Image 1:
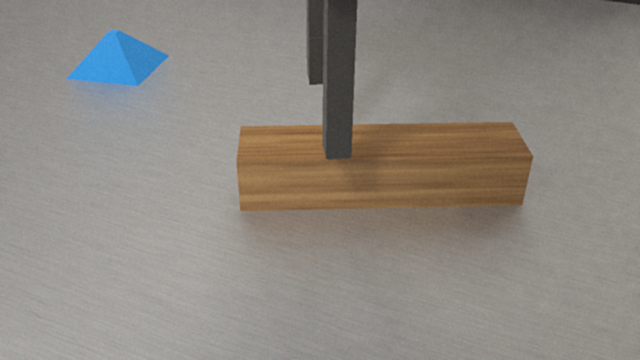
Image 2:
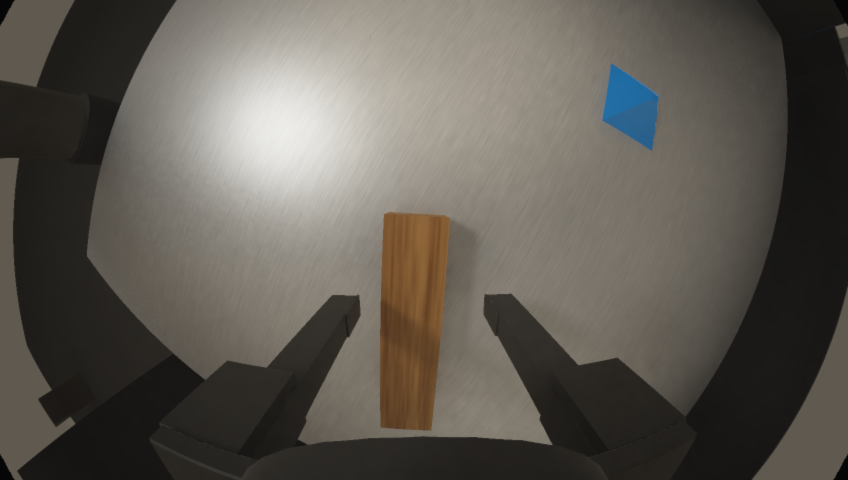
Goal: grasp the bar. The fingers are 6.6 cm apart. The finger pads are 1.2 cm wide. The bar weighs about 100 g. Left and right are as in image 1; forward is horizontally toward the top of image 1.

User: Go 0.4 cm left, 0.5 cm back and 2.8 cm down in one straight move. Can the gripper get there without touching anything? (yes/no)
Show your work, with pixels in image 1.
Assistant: Path of the gripper's tip: (326, 112) to (317, 162)
Height above the table: 4.5 cm to 1.7 cm
Nothing is in the way.
Answer: yes
